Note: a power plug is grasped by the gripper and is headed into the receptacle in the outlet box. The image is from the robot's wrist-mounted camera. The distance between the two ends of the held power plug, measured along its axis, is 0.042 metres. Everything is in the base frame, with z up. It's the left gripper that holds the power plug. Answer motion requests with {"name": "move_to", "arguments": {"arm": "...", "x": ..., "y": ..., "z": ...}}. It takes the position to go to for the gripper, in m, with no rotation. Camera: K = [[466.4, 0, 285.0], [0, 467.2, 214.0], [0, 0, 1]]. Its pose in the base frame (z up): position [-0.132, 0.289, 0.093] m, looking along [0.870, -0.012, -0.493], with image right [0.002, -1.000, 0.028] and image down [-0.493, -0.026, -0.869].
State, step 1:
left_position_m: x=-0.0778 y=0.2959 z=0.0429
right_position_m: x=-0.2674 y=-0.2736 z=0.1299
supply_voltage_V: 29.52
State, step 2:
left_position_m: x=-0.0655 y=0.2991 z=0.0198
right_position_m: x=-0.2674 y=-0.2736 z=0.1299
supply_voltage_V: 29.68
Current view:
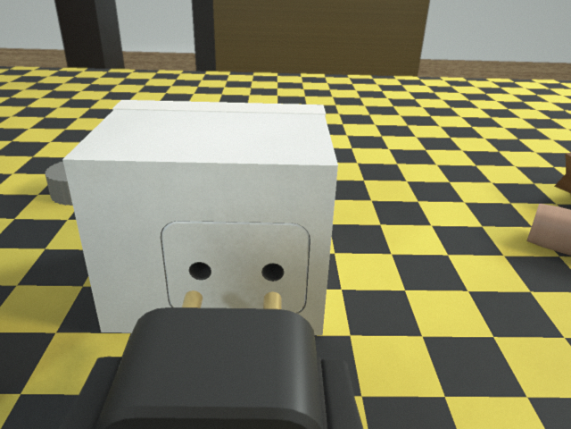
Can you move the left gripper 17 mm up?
{"name": "move_to", "arguments": {"arm": "left", "x": -0.0655, "y": 0.2991, "z": 0.0368}}

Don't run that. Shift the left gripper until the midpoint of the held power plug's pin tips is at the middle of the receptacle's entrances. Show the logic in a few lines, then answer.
Now at x=-0.0655 y=0.2991 z=0.0198
Move by x=0.0103 y=0.0002 z=-0.0001
x: -0.0655 + 0.0103 = -0.0552
y: 0.2991 + 0.0002 = 0.2993
z: 0.0198 - 0.0001 = 0.0197
Answer: {"name": "move_to", "arguments": {"arm": "left", "x": -0.0552, "y": 0.2993, "z": 0.0197}}

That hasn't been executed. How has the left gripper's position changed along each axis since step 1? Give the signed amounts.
x=0.0123 y=0.0032 z=-0.0231
